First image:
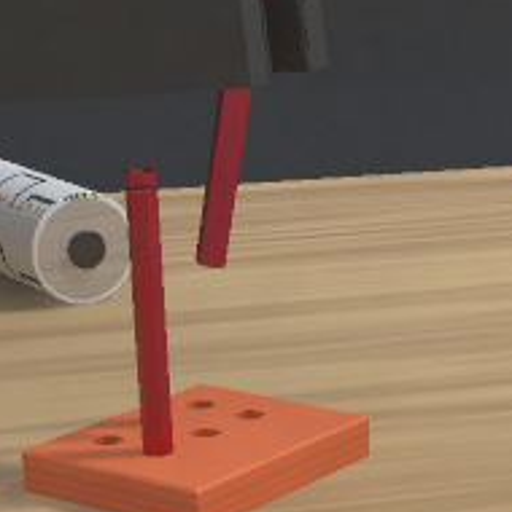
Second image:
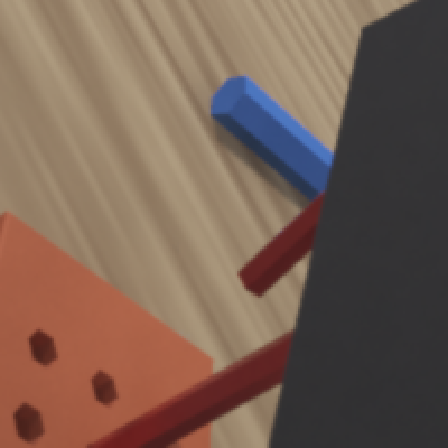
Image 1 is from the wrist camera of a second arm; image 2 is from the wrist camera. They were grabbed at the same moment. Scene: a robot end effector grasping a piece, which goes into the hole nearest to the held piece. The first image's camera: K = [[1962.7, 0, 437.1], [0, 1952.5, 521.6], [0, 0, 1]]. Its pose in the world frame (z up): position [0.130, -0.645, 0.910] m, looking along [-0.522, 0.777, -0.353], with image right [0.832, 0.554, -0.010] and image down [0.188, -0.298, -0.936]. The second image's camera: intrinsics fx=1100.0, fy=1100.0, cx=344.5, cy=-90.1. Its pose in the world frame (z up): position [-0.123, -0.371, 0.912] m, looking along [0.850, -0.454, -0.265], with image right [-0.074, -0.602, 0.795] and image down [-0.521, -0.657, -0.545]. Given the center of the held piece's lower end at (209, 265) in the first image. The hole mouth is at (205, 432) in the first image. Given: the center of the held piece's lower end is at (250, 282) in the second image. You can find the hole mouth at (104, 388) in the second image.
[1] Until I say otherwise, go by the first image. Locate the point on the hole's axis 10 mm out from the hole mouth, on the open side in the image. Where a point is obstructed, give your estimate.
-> (201, 363)
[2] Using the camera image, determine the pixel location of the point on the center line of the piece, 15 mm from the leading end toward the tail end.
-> (225, 155)
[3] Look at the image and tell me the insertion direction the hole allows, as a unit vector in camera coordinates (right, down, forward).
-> [0.01, 0.94, 0.35]
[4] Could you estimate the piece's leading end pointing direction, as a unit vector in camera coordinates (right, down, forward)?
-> [-0.17, 0.94, 0.30]
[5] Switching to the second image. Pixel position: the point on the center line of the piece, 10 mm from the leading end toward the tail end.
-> (312, 225)
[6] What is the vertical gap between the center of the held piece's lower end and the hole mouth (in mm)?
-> 23.5
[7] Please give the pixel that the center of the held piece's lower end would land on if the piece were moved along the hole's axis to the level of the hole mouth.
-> (93, 375)
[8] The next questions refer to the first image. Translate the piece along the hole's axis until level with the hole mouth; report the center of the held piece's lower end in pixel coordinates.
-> (218, 430)
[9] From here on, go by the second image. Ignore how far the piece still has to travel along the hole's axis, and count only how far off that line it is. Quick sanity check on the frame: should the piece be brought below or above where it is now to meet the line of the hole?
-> Below
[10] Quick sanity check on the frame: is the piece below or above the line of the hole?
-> Above
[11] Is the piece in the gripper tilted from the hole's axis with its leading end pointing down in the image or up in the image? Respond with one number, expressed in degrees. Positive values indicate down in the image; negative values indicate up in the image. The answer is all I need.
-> 11
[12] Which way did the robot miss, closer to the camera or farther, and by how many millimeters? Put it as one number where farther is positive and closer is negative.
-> -0.8 mm
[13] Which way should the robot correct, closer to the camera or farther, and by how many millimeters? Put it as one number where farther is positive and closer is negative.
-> +0.8 mm
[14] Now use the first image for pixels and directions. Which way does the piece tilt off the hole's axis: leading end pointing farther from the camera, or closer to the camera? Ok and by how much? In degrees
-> 1 degree closer
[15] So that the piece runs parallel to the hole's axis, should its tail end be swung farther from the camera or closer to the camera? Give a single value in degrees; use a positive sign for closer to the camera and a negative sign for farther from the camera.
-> 1
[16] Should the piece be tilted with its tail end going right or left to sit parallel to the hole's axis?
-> Left
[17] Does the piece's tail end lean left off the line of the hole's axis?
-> No
